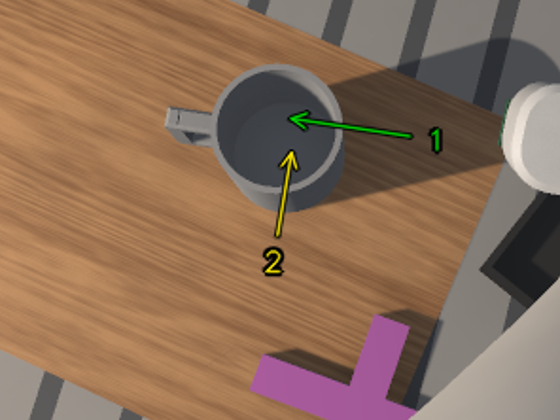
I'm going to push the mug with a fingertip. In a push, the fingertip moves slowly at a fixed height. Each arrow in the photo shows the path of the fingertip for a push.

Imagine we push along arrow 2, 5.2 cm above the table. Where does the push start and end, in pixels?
From (277, 235) to (291, 152)

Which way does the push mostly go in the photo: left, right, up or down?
up

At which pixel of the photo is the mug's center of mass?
(272, 142)

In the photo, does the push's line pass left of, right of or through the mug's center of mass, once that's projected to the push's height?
Right of it

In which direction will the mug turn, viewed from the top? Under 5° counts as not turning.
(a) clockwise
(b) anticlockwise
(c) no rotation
b
